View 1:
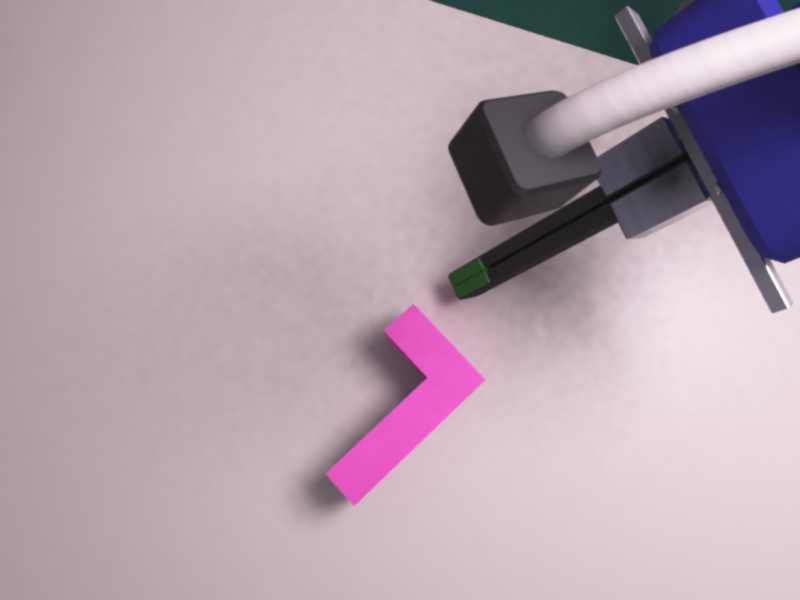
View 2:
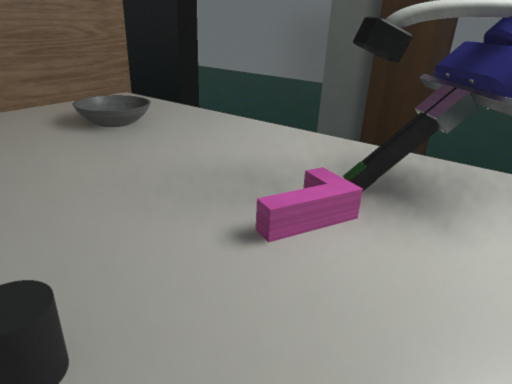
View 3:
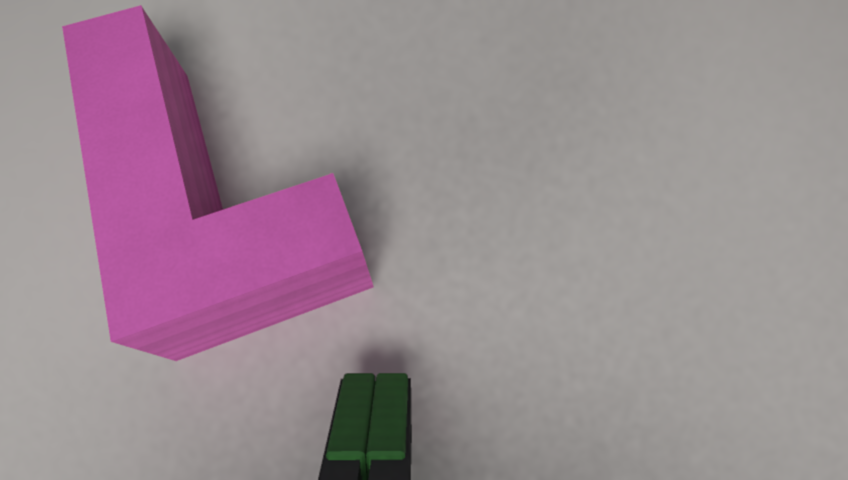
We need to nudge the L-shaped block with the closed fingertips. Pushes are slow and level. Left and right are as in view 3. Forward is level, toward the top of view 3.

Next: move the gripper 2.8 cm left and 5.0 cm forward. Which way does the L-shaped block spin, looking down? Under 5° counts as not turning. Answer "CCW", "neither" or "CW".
CCW

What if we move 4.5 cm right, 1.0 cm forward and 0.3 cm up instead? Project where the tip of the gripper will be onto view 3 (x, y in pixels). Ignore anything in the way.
[575, 360]
